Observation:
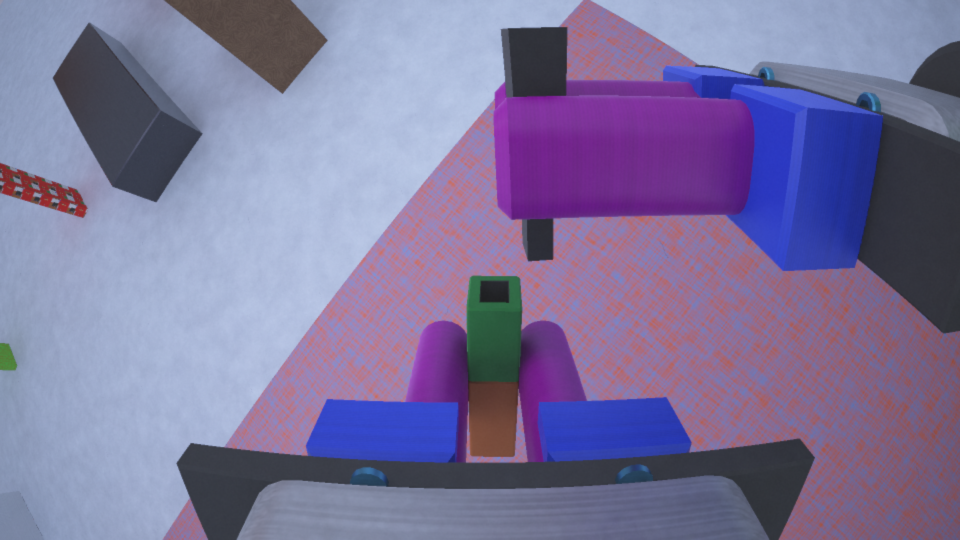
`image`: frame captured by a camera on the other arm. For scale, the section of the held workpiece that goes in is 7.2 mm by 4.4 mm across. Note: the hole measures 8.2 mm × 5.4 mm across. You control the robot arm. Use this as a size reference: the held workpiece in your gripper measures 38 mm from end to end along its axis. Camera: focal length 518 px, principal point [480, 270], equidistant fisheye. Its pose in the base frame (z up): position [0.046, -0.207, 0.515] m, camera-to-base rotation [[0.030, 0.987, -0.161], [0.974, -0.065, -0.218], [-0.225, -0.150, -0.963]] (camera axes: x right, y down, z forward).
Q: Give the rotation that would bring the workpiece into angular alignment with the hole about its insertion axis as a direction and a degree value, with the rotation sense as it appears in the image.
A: clockwise 5 deg
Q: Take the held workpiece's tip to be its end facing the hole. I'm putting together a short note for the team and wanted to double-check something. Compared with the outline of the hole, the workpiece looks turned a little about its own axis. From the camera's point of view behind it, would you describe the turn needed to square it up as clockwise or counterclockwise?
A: Clockwise
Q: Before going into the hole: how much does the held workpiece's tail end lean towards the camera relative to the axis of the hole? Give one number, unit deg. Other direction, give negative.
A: -1
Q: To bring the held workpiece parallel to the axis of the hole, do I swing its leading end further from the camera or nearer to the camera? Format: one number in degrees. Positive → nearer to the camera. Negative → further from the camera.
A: -1
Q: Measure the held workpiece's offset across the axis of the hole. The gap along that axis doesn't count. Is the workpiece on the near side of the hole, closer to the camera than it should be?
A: Yes
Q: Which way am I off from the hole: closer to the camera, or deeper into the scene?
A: Closer to the camera.
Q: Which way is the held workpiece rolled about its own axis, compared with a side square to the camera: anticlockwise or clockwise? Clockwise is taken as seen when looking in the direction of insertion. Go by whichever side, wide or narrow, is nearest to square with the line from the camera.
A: anticlockwise
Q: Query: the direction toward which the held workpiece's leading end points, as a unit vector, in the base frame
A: [0.81, -0.10, -0.57]
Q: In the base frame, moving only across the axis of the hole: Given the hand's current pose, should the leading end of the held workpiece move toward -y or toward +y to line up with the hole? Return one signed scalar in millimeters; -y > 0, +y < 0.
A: 7.9
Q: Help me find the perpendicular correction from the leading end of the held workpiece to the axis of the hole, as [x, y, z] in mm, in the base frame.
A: [-3.6, -7.9, -2.9]
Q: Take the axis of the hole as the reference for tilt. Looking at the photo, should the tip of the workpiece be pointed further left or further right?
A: It should be pointed further left.
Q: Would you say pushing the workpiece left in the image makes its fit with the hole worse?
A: No
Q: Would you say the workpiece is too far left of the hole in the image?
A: No
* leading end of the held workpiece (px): [537, 252]
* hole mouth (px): [494, 291]
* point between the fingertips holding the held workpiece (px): [496, 142]
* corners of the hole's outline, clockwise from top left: [481, 280], [508, 280], [509, 302], [479, 302]
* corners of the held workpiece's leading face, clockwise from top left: [522, 244], [546, 243], [553, 260], [527, 262]
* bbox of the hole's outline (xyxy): [479, 280, 509, 302]
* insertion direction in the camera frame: [0.01, 0.88, 0.47]
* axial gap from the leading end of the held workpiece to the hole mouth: 11.0 mm
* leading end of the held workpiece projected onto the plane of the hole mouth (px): [534, 306]
